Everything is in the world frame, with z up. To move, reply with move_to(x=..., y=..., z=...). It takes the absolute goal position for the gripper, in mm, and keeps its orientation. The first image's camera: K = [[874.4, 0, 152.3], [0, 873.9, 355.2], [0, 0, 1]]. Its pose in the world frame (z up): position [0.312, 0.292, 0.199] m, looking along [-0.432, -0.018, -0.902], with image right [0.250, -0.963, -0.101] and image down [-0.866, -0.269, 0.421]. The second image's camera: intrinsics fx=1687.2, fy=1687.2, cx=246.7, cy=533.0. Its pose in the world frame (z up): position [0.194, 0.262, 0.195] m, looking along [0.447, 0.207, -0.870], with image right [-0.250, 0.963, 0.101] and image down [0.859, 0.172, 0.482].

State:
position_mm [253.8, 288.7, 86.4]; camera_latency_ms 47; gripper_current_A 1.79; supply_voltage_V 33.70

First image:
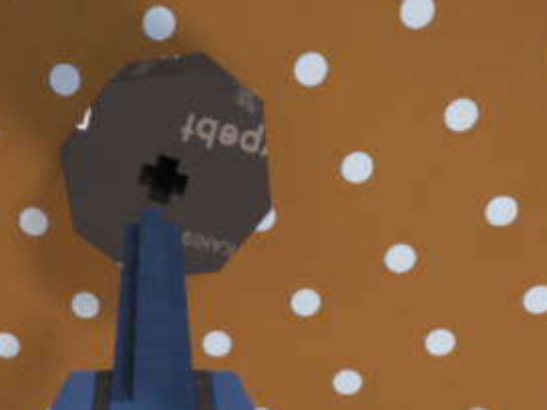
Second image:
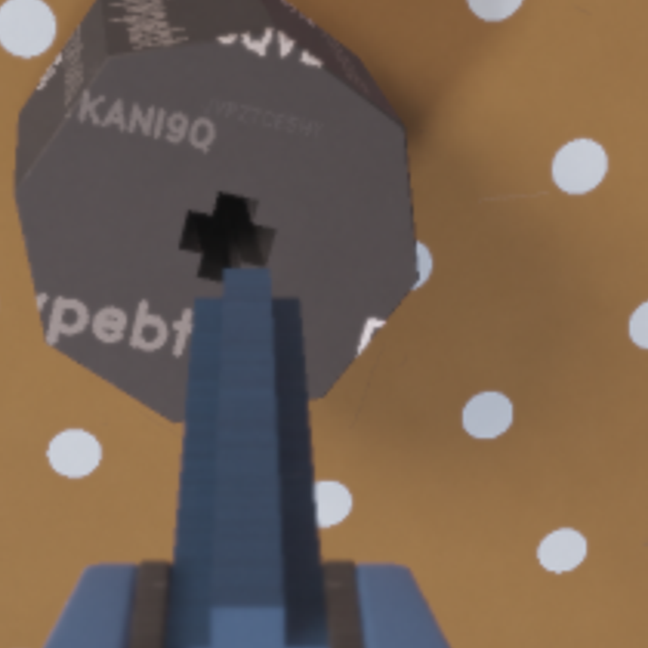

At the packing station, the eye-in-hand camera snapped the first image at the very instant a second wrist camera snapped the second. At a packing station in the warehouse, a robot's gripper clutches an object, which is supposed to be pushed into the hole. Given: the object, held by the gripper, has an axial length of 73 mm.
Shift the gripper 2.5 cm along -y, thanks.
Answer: move_to(x=253.8, y=263.7, z=86.4)
